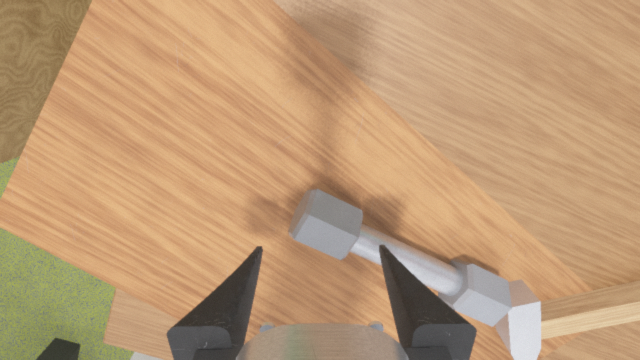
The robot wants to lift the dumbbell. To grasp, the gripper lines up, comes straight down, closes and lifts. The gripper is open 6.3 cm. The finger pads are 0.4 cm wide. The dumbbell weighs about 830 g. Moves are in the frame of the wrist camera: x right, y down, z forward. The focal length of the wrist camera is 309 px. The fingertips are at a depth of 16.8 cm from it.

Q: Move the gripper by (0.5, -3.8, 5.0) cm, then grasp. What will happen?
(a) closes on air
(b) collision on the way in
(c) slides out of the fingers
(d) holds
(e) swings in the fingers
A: a
